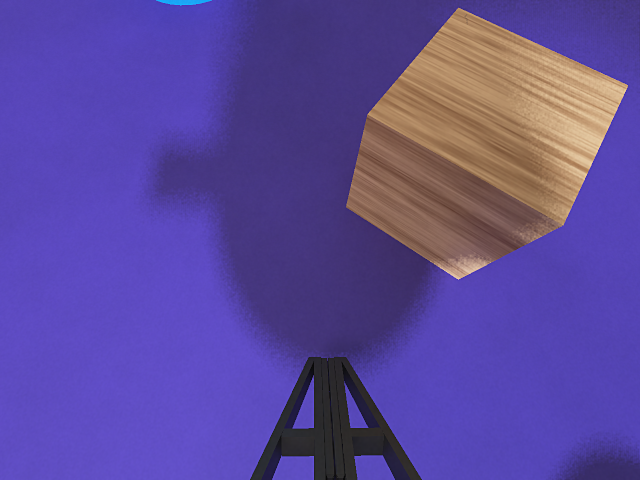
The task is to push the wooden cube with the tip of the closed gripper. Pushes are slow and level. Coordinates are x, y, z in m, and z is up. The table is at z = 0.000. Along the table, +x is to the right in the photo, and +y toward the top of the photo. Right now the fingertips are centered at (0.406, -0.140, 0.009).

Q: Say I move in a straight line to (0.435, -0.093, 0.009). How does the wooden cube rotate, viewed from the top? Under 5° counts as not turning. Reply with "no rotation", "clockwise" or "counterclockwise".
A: no rotation

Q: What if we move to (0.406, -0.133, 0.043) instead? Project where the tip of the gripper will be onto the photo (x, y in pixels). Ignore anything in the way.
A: (335, 326)

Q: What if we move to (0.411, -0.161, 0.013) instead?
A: (350, 449)
